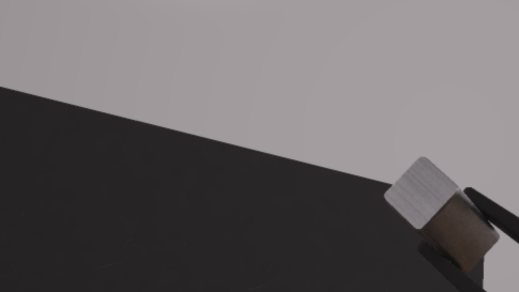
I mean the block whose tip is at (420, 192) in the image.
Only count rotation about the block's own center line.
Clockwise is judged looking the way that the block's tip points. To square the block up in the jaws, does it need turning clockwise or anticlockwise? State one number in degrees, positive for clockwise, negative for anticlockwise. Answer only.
4

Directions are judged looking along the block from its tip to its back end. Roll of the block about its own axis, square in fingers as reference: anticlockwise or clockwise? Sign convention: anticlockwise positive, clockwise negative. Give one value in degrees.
-4

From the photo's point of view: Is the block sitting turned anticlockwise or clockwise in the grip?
clockwise

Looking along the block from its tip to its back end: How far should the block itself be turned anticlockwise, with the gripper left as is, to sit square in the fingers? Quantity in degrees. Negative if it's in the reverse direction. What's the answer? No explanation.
4
